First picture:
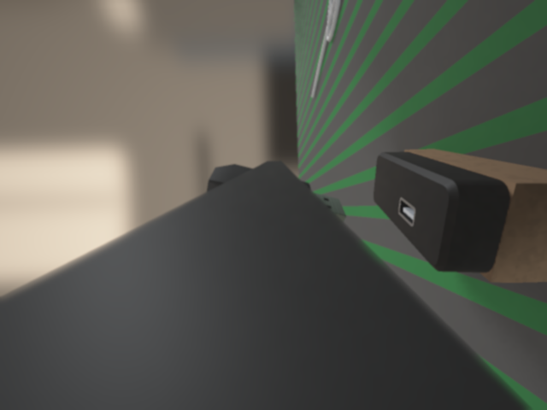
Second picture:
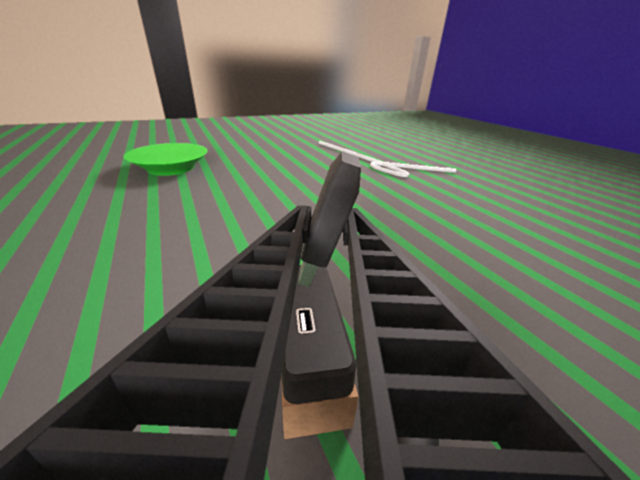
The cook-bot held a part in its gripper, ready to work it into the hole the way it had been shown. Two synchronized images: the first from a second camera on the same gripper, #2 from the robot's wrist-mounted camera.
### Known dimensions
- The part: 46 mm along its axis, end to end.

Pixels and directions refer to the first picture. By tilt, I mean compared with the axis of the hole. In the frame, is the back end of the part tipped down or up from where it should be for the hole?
up
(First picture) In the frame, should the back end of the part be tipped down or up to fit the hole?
down
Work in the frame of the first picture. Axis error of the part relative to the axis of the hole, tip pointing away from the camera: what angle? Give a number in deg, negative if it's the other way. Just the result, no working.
13
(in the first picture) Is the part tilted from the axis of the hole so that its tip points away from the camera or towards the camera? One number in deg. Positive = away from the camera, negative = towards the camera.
13
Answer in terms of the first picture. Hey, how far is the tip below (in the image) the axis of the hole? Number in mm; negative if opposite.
1
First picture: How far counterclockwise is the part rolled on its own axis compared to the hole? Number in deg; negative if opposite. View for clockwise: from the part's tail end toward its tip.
-11
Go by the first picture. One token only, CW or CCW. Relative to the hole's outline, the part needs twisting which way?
CCW
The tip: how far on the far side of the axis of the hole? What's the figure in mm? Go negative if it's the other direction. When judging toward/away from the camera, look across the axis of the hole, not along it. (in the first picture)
-1
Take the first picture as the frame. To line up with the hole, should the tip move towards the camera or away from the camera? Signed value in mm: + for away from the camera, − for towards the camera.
1
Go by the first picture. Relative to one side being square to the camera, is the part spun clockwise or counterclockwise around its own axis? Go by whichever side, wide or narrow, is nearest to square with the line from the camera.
Clockwise
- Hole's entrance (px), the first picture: (406, 211)
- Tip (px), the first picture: (340, 212)
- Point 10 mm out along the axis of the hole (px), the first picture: (376, 210)
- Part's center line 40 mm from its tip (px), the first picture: (228, 184)
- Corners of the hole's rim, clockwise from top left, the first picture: (400, 199), (414, 210), (412, 224), (399, 212)
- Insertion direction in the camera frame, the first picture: [1.00, 0.01, -0.10]
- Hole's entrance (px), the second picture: (305, 319)
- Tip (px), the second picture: (305, 275)
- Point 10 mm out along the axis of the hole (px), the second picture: (305, 300)
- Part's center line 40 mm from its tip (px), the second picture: (343, 177)
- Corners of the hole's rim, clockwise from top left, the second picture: (298, 310), (309, 309), (313, 330), (300, 331)
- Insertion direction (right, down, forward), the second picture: [-0.03, 0.91, 0.42]
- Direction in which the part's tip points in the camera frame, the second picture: [-0.32, 0.82, 0.47]
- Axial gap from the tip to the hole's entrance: 23 mm
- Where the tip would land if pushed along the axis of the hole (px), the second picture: (305, 322)
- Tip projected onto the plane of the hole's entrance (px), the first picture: (407, 212)
